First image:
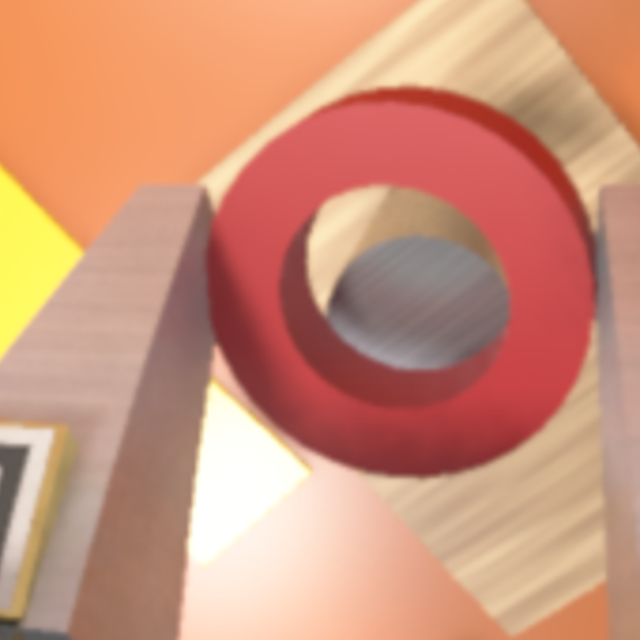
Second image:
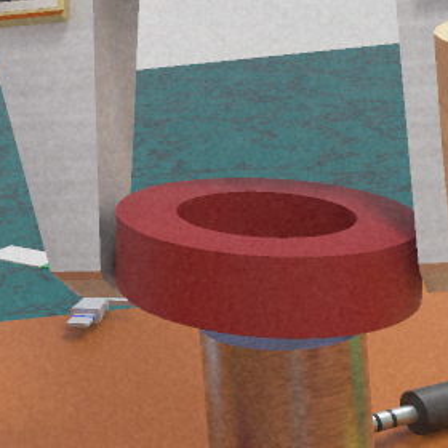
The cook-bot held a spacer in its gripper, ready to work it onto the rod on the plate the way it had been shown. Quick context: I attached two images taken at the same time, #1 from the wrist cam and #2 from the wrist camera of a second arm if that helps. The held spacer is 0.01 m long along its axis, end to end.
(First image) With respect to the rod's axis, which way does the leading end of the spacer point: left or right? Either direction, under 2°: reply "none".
Right
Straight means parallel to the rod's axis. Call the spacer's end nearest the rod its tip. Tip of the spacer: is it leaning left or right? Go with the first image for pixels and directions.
Right.
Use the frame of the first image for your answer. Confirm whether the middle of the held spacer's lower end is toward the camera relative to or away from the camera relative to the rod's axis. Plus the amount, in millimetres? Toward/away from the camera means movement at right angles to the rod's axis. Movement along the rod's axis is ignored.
9.3 mm toward
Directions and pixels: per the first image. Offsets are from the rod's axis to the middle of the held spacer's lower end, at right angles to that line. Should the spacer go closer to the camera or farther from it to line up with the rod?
Farther
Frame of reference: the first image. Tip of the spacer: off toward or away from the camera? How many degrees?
Toward, 2.2°
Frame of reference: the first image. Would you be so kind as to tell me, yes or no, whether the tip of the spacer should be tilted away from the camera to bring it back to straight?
Yes
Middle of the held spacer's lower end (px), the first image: (413, 268)
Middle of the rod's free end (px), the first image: (420, 330)
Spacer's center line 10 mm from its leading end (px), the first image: (392, 301)
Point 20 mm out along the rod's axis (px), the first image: (397, 402)
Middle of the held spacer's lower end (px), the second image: (264, 288)
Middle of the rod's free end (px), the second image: (281, 322)
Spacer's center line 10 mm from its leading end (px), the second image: (265, 214)
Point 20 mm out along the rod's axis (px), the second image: (270, 180)
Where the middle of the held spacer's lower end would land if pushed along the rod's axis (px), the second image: (269, 346)
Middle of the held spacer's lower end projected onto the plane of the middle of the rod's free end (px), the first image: (421, 246)
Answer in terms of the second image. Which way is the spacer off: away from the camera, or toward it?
toward
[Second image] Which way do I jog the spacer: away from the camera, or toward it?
away
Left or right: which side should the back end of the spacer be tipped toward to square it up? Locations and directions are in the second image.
Left
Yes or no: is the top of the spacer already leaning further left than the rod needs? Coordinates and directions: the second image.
no
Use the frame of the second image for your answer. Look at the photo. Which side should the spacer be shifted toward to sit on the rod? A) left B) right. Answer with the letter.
B
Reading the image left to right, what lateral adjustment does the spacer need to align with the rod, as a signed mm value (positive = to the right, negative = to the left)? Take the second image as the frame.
+1.8 mm
